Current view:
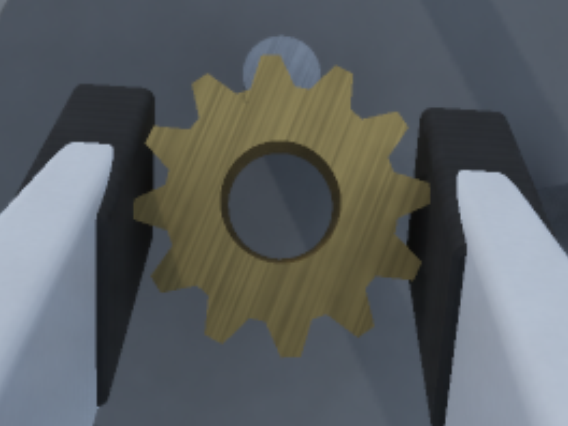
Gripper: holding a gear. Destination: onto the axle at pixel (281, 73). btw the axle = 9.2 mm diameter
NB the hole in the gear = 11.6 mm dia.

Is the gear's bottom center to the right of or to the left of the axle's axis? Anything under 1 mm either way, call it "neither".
neither
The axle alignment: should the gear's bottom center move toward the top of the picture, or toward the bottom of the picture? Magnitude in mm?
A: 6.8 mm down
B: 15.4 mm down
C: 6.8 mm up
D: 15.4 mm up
D
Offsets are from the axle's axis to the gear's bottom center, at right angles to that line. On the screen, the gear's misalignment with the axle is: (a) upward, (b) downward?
(b) downward
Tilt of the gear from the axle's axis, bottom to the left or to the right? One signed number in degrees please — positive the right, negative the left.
2
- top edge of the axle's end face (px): x=280, y=35
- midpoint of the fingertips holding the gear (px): x=281, y=177
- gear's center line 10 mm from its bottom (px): x=280, y=203
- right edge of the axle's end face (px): x=320, y=73
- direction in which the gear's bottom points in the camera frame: [0.07, 0.21, 0.97]
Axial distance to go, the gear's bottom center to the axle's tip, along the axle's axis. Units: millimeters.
Can't tell exactly when looking along the axis: about 0 to 6 mm. A look from the side would settle it.
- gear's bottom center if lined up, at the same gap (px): x=282, y=69
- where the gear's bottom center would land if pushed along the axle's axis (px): x=279, y=206
